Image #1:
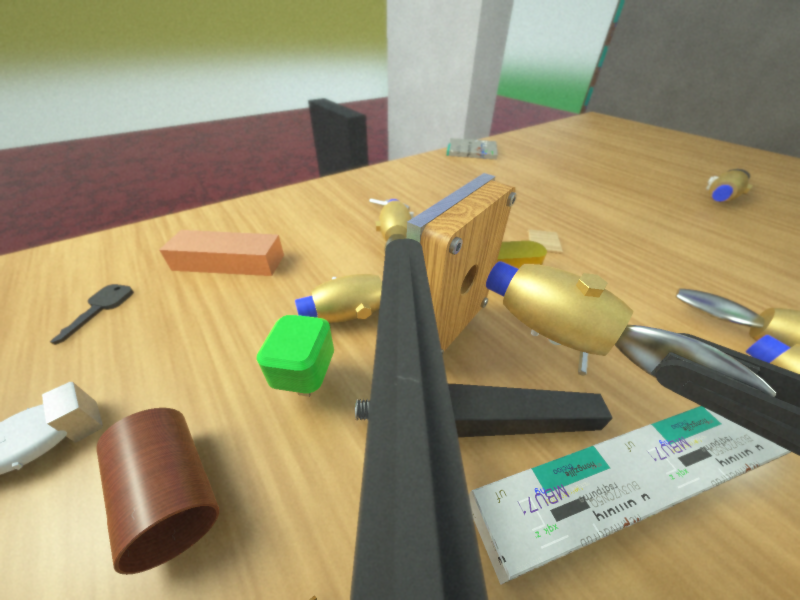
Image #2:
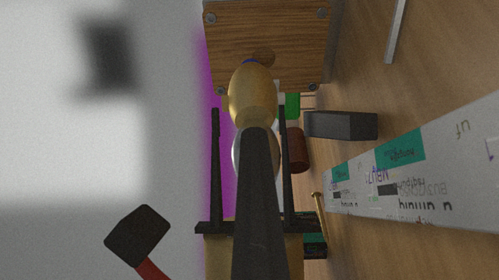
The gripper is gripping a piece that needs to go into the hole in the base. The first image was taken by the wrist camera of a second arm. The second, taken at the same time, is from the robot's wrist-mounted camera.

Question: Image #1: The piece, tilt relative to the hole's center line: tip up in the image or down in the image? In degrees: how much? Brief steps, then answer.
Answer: Tip at [493, 274]
50 mm back along its center line: [610, 329]
If it were straight, that would be at [612, 325]
The difference has a component of 4.8 px down in the image
At about 2.66 px/mm, that's 4.8 / 2.66 = 1.8 mm
Its back end leans asin(1.8 / 50) = 2° that way, so its tip points up in the image
Final answer: up, 2 deg
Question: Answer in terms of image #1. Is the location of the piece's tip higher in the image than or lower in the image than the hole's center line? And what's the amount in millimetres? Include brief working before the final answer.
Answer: Tip at [493, 274], hole at [469, 280]
Gap along the axis ≈ 10.8 mm
Pushed straight in, it lands at [472, 265]
Its miss has a component of 14.6 px up in the image
Scale that way ≈ 2.12 px/mm
Offset = 14.6 / 2.12 = 6.9 mm
Final answer: higher, 6.9 mm
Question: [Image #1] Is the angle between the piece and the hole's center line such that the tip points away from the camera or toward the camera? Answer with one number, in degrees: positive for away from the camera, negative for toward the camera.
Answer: +1
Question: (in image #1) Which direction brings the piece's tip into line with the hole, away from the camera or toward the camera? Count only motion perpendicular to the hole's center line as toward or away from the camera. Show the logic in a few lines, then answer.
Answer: Image #1: tip at [493, 274], hole at [469, 280]
Image #2: tip at [250, 67], hole at [263, 59]
Let g be the gap along the axis, d the offset away from image #1's camera, and s the offset downward in image #1
s ≈ -6.9 mm
In image #1 it looks 8.5 mm out along the axis: 0.96 g + 0.3 d + 0.01 s = 8.5
In image #2 it looks 4.1 mm out along the axis: 0.44 g - 0.64 d + 0.63 s = 4.1
Solving: g = 10.7 mm, d = -5.8 mm
Final answer: away
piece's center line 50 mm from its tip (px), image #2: [254, 117]
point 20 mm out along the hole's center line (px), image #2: [265, 73]
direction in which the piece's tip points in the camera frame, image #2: [-0.03, -0.71, 0.71]
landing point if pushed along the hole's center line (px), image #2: [250, 60]
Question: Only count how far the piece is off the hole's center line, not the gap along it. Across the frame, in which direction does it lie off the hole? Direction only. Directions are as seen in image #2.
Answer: left
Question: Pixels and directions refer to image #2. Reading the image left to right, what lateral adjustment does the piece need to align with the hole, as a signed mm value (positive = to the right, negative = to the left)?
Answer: +9.0 mm
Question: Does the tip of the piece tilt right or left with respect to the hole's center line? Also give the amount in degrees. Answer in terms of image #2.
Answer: left, 1 deg
